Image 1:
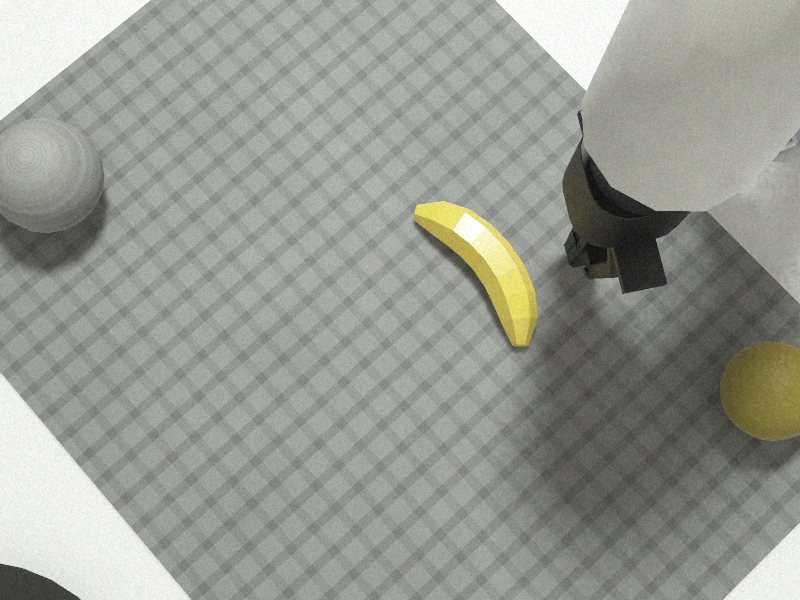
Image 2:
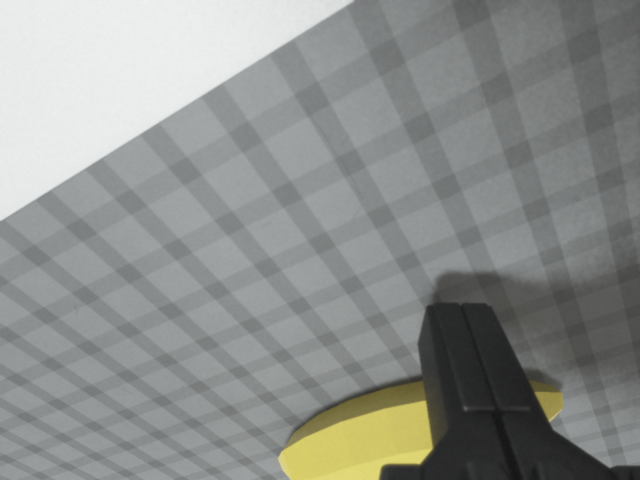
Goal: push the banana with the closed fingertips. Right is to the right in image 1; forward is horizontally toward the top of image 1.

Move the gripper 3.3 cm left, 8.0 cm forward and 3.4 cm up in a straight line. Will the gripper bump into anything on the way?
No
